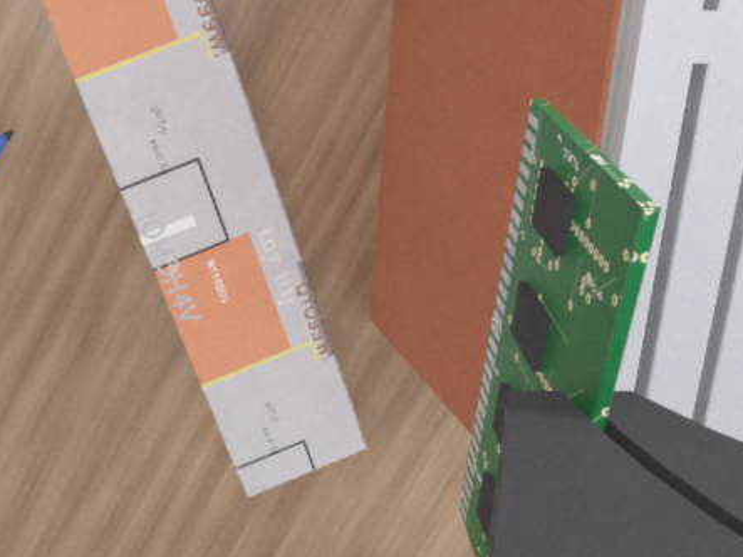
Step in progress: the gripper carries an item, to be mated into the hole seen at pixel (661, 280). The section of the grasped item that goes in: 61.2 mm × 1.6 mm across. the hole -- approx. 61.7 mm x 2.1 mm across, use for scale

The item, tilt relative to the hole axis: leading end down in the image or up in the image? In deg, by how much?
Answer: 8 degrees up
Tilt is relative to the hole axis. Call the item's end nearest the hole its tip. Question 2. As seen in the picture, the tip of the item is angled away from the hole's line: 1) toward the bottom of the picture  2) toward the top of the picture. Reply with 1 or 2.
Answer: 2
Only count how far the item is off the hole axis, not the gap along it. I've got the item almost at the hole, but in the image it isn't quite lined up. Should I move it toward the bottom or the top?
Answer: top
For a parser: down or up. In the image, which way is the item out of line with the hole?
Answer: down
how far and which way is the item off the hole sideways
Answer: 28.4 mm left
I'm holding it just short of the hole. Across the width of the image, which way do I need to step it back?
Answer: To the right.
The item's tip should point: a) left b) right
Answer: a
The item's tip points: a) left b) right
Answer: b
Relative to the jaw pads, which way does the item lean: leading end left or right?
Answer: Right
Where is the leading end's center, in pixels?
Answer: (496, 327)
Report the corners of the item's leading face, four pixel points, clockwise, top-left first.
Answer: (529, 107), (542, 107), (470, 502), (459, 502)
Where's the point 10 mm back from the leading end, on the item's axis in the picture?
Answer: (517, 368)
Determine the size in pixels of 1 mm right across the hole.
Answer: 6.7
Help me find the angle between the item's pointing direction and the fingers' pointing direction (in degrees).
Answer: 9
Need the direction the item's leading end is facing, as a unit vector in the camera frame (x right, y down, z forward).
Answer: [0.00, -0.47, 0.88]
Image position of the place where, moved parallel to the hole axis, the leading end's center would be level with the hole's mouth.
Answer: (467, 292)
